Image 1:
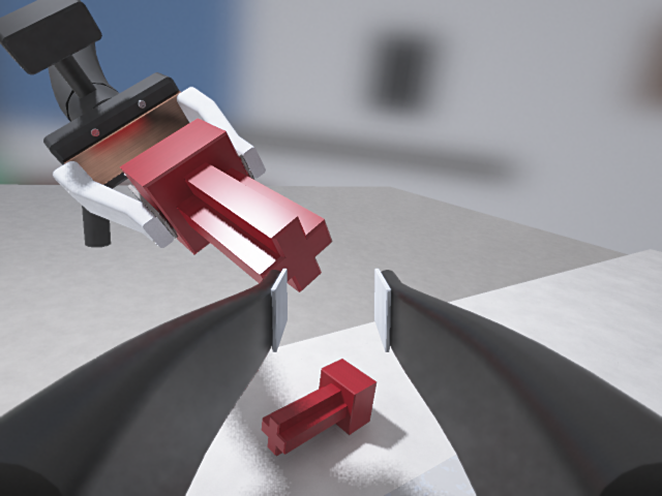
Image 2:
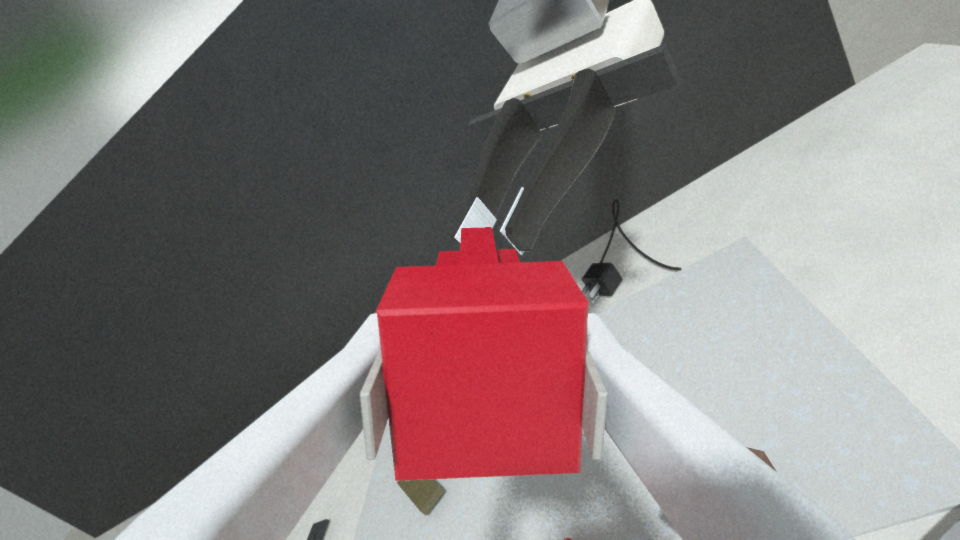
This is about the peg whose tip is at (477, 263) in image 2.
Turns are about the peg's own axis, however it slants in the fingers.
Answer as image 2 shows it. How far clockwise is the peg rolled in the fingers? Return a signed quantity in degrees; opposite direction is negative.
-1.6
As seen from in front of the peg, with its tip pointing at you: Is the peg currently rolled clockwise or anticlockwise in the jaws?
Clockwise
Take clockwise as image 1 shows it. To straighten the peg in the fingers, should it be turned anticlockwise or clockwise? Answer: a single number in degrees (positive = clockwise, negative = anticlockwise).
-1.6
